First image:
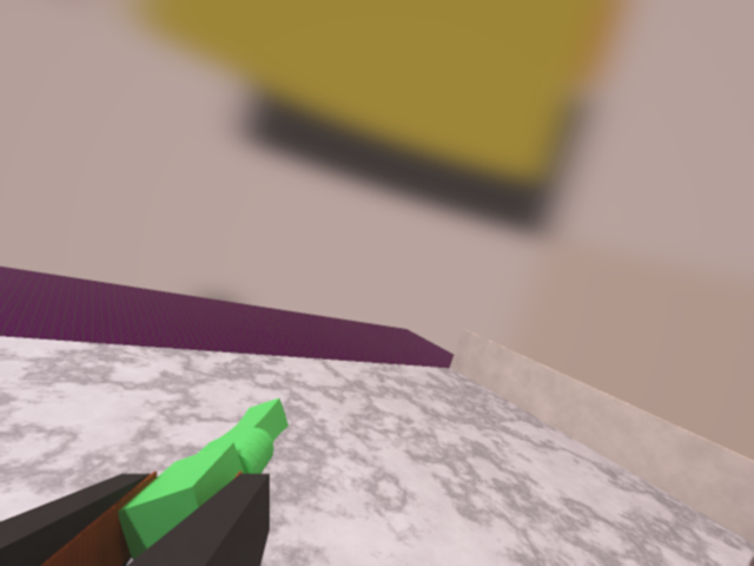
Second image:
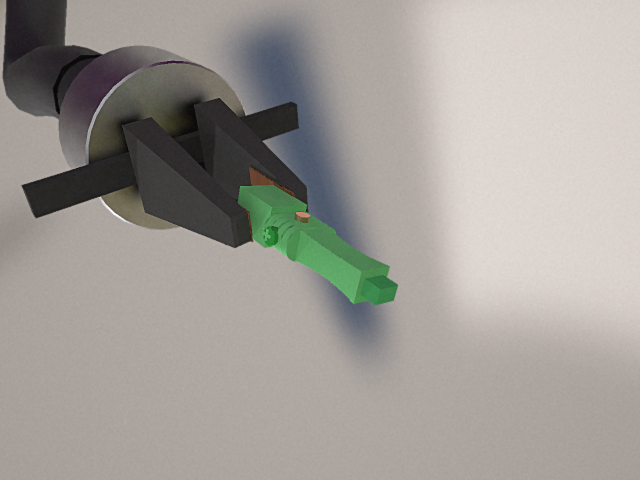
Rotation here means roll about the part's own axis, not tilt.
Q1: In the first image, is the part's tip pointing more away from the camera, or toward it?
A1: away

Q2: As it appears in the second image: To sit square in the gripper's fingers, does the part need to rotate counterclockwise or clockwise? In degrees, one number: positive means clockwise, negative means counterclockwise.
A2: -18.4

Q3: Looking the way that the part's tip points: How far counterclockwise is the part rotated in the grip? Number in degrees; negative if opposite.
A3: 18.4
